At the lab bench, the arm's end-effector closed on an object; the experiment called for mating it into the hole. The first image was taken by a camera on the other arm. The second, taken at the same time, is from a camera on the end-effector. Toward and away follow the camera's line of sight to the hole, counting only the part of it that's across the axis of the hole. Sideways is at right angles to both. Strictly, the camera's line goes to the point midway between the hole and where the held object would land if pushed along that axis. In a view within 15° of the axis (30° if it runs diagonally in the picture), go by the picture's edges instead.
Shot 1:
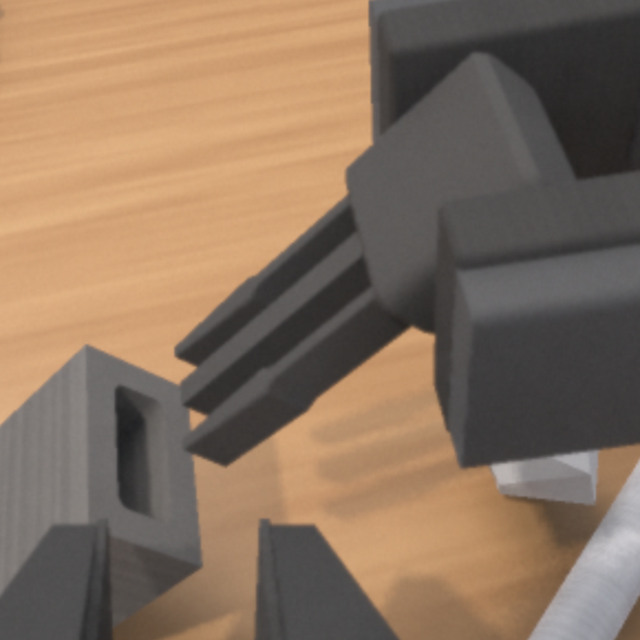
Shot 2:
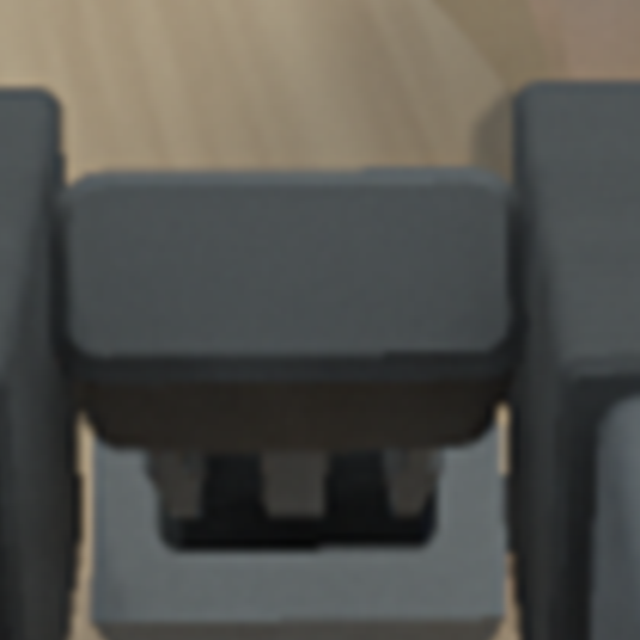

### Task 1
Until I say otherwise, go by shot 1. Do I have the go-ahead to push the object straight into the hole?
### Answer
Yes. It's lined up and straight, so slide it straight in.

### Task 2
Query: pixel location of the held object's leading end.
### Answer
[199, 405]

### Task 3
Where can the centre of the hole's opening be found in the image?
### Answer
[142, 451]

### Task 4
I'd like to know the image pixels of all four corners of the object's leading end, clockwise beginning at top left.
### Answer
[173, 346], [215, 365], [227, 468], [182, 450]

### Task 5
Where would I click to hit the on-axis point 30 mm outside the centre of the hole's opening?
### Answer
[314, 312]

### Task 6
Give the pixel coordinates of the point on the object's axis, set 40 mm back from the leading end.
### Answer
[465, 187]

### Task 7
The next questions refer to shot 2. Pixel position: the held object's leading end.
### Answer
[295, 462]

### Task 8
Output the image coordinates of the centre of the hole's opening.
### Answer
[297, 491]

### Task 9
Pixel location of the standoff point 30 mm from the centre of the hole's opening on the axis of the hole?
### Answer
[290, 400]

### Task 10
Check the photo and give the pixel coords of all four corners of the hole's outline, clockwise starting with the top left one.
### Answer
[157, 432], [436, 428], [439, 550], [156, 554]

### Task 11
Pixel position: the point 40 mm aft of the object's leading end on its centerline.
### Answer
[290, 312]

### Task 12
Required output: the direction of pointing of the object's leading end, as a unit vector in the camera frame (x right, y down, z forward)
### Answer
[-0.03, 0.30, 0.95]

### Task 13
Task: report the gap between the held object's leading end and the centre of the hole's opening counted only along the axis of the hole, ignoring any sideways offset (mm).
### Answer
10.9 mm

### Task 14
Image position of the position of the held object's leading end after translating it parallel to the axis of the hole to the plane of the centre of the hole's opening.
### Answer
[297, 491]

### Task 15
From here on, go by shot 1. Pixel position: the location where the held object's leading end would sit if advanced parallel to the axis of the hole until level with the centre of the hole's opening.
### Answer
[142, 451]
